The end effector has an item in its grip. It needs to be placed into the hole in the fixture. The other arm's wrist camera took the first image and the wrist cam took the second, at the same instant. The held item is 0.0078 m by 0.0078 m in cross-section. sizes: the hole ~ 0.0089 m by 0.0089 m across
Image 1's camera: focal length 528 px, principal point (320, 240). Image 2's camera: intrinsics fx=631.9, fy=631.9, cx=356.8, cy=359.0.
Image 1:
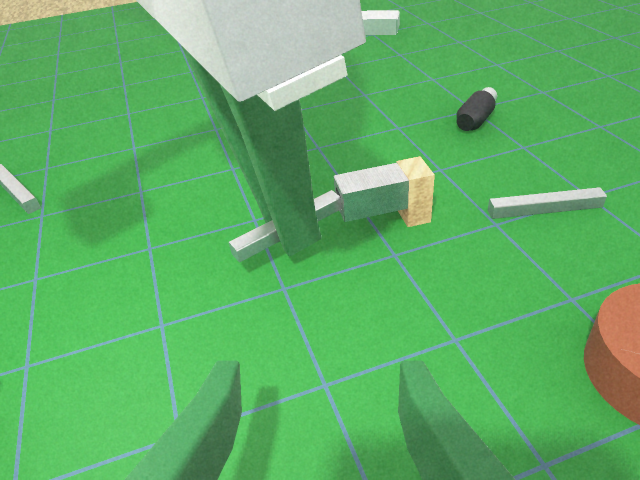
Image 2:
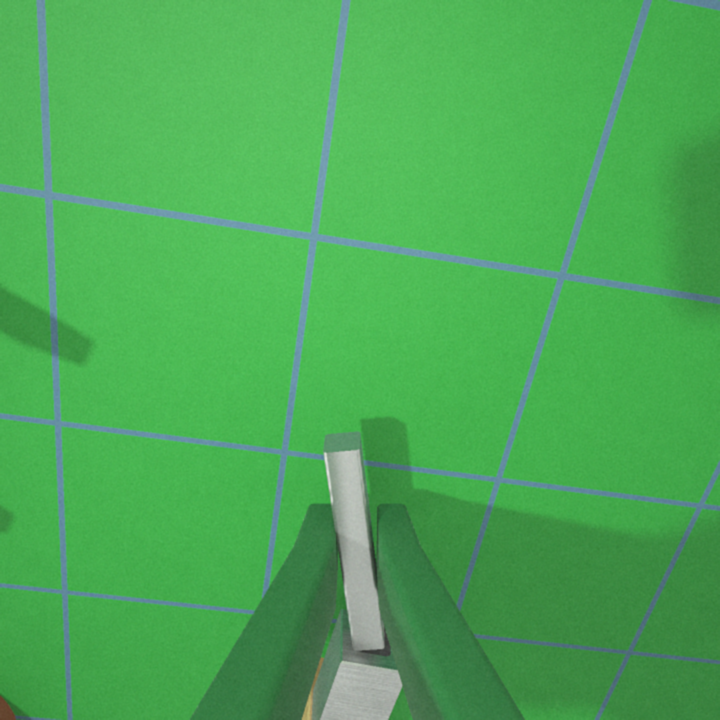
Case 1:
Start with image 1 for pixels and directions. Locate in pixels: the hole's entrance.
(338, 198)
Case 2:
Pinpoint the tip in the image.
(336, 199)
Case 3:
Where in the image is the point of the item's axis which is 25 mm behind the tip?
(293, 222)
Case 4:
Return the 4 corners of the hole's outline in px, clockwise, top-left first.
(335, 186), (340, 196), (341, 211), (336, 201)
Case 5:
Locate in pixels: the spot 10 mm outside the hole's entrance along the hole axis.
(318, 202)
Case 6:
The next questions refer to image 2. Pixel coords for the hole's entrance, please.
(373, 639)
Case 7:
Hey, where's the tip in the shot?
(368, 636)
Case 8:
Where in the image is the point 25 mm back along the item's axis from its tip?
(357, 557)
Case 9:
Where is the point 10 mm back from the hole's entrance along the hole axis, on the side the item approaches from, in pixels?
(383, 610)
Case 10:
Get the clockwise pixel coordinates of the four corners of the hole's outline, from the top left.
(355, 622), (388, 628), (391, 657), (356, 651)
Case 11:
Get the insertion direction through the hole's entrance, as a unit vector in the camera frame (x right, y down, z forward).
[-0.26, 0.88, 0.41]
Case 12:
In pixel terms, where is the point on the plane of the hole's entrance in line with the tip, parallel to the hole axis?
(367, 641)
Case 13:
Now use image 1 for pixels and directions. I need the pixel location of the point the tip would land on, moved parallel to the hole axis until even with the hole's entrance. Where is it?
(339, 199)
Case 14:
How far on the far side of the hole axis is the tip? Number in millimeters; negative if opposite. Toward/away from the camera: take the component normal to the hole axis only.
-2
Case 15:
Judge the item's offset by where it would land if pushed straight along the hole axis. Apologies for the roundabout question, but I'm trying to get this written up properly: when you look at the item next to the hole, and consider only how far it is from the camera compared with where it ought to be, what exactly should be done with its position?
Move it farther from the camera
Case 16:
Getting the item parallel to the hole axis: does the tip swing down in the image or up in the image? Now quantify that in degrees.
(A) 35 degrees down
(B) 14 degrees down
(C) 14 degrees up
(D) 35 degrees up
B
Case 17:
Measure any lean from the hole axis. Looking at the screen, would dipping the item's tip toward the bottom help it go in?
Yes
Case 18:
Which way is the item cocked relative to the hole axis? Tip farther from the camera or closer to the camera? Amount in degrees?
16 degrees farther
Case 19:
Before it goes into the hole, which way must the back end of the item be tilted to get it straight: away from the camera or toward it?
The back end must be tilted 16° away from the camera.
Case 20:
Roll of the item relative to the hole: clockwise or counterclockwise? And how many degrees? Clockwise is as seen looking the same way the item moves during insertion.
2 degrees clockwise
